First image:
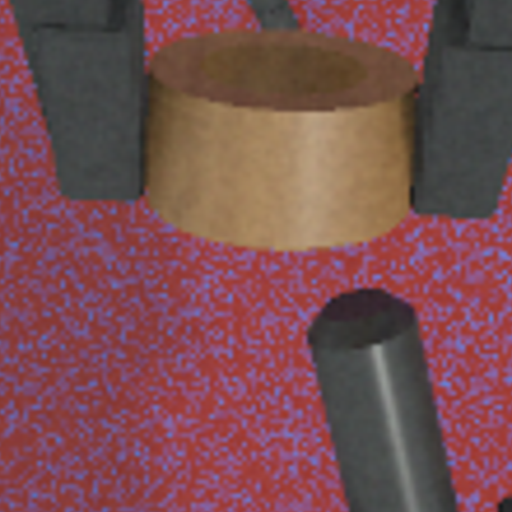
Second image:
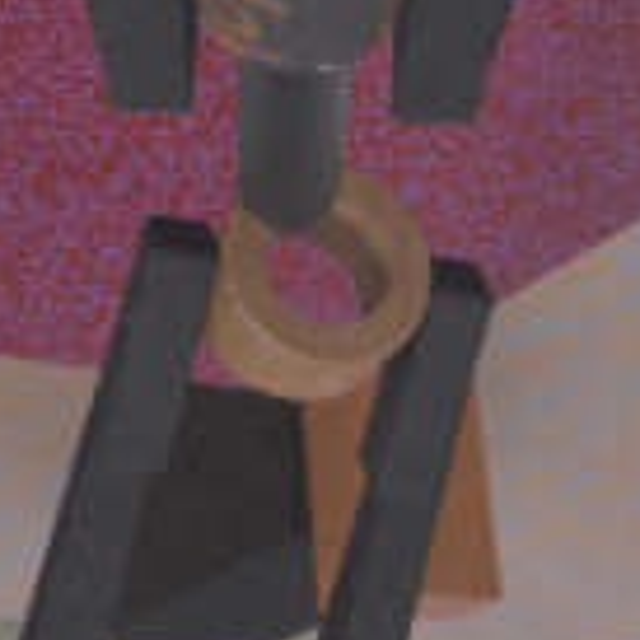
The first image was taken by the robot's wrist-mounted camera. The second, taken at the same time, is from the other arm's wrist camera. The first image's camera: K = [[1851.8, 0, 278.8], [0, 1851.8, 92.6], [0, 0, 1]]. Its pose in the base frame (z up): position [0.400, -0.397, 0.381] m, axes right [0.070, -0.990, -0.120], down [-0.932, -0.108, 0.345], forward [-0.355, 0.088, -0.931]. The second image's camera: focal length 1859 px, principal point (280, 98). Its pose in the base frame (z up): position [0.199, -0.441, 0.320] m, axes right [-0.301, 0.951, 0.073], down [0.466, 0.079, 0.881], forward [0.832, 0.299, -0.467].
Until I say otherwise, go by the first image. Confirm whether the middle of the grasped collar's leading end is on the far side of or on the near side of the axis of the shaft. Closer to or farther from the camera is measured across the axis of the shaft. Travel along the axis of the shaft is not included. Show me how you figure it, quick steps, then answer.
The first image: leading end at (277, 199), shaft at (356, 304)
The second image: leading end at (329, 259), shaft at (288, 189)
Let g be the gap along the axis, d the offset away from the first image's camera, and s the offset to the right in the first image
s ≈ -4.1 mm
In the first image it looks 8.9 mm out along the axis: 0.91 g + 0.42 d + 0.01 s = 8.9
In the second image it looks 6.1 mm out along the axis: 0.42 g - 0.9 d - 0.07 s = 6.1
Solving: g = 10.5 mm, d = -1.5 mm
Answer: Near side
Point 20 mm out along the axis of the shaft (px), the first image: (302, 63)
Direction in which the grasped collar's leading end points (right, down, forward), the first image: [-0.05, 0.95, 0.31]
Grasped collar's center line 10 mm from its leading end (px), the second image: (297, 297)
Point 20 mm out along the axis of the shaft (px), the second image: (283, 278)
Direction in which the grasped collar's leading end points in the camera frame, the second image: [0.28, -0.43, -0.86]
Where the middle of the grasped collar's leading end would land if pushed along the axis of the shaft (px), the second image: (334, 211)
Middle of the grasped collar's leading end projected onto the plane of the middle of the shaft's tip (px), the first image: (307, 324)
